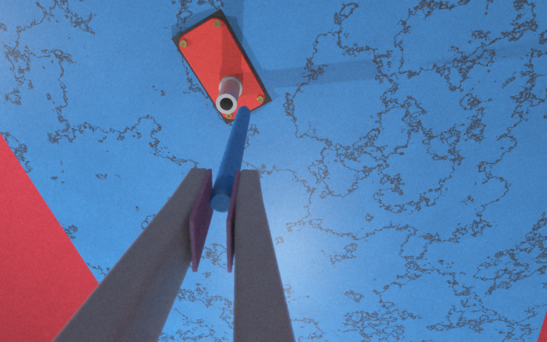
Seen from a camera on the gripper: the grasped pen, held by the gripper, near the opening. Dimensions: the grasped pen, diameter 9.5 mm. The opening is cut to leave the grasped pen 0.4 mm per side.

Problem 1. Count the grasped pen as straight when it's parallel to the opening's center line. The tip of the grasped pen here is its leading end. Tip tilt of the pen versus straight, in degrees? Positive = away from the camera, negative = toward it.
+5°

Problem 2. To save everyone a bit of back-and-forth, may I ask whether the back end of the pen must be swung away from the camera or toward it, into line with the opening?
Away

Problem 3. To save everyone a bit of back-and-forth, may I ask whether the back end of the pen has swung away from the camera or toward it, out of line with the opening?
Toward

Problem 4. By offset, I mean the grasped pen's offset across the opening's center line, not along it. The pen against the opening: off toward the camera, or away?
toward the camera

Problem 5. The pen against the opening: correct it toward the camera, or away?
away

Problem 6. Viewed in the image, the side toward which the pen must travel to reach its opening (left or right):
Left

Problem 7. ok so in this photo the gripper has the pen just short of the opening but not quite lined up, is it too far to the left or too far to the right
too far to the right

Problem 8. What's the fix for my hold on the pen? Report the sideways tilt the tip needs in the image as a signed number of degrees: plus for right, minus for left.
-2°

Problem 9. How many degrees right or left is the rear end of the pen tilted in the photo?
2° left.
